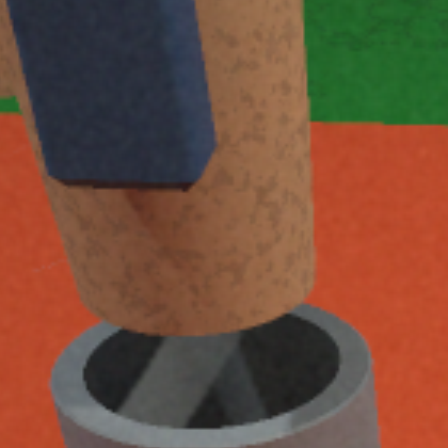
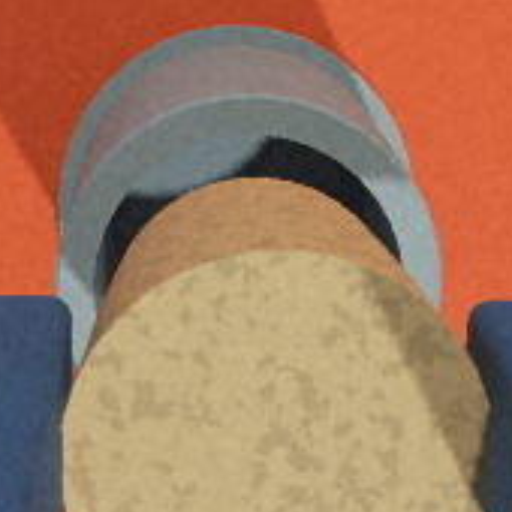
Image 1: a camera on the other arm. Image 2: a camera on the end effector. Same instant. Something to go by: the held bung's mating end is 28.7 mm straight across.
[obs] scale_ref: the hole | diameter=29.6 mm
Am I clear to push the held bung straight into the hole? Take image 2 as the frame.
Yes. It's lined up and straight, so push it straight in.
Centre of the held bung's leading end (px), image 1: (199, 280)
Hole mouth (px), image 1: (214, 363)
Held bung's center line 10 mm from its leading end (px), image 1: (184, 198)
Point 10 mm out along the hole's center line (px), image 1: (201, 287)
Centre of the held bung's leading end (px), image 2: (254, 322)
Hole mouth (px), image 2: (249, 290)
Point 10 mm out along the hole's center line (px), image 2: (253, 318)
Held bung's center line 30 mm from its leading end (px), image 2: (272, 435)
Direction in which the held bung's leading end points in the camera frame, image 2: [-0.04, -0.34, 0.94]
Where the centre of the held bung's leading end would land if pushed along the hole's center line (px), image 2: (249, 291)
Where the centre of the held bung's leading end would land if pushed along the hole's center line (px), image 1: (213, 363)
